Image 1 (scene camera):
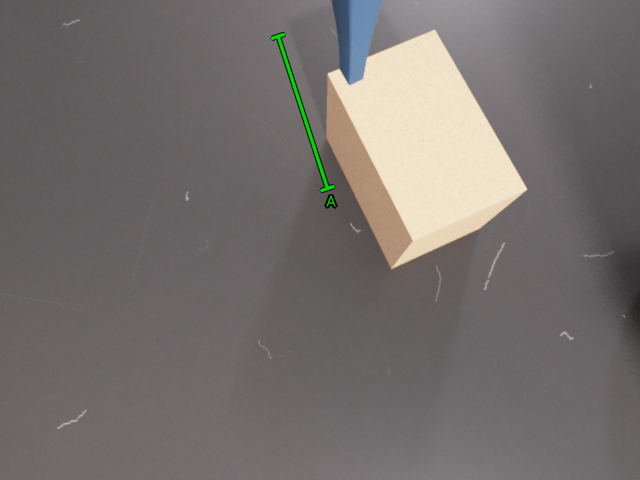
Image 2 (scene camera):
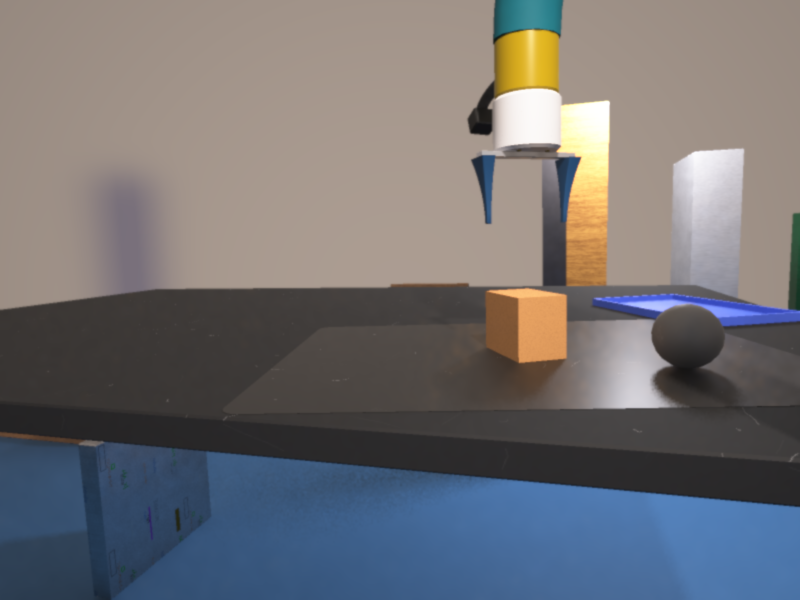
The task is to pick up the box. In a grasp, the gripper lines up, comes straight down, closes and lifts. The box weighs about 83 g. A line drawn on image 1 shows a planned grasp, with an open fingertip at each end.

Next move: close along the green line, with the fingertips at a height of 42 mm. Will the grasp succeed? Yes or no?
No
